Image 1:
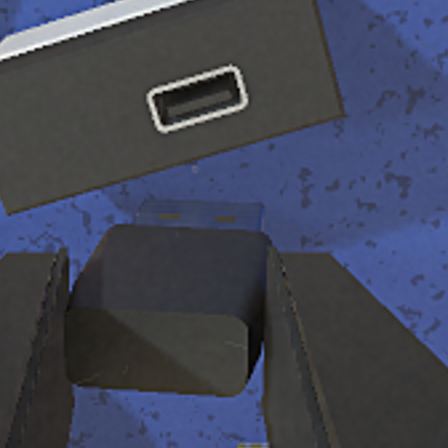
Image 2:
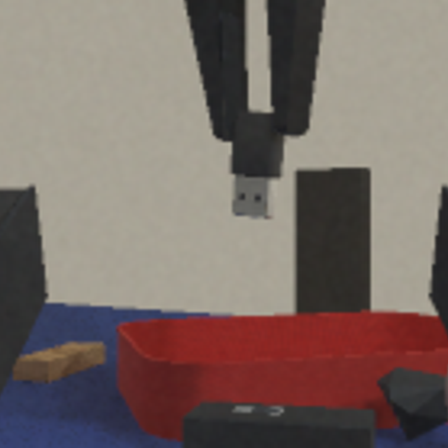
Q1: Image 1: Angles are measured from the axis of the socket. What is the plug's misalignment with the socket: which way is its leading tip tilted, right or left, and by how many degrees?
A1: Right, 6 degrees

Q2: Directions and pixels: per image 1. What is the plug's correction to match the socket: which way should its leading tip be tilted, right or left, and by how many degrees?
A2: Left, 6 degrees

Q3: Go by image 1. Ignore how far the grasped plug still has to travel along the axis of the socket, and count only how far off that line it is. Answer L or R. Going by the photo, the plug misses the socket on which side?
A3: R

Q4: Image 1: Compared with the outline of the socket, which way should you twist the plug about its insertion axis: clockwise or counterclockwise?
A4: Twist it counterclockwise.
